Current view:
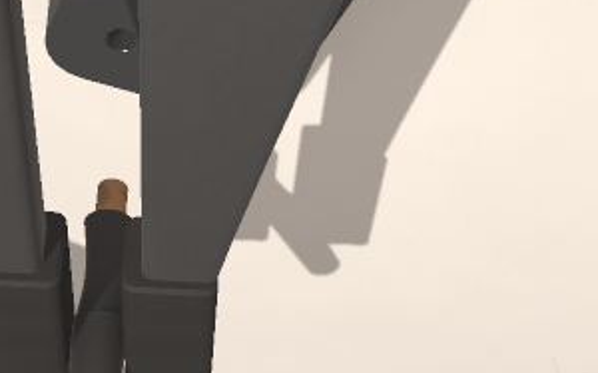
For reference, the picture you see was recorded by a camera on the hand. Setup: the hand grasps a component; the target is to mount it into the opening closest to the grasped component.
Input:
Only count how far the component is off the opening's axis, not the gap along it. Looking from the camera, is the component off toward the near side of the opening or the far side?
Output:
Far side
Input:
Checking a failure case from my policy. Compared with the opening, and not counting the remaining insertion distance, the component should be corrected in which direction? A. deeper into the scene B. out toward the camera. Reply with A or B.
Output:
B
